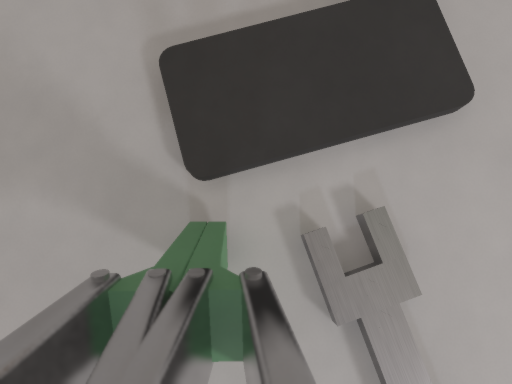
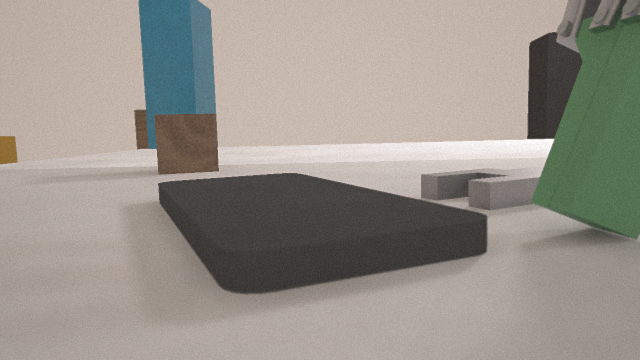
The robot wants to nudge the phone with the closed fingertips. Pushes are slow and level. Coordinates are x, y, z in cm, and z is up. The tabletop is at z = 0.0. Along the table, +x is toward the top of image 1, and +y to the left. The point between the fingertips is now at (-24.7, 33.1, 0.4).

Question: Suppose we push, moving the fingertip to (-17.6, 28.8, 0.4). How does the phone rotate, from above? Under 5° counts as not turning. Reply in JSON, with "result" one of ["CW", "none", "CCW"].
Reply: {"result": "CW"}
